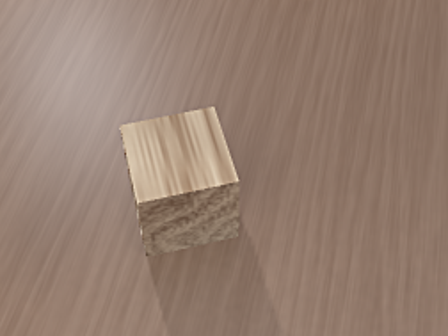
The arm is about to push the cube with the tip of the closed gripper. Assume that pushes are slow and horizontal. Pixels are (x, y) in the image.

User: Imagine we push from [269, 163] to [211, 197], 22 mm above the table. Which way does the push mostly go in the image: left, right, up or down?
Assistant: left

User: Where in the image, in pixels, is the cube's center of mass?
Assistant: [180, 182]

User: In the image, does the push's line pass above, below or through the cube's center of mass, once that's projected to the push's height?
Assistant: Below it

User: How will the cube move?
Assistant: It slides, and turns clockwise by about 30° (seen from above).
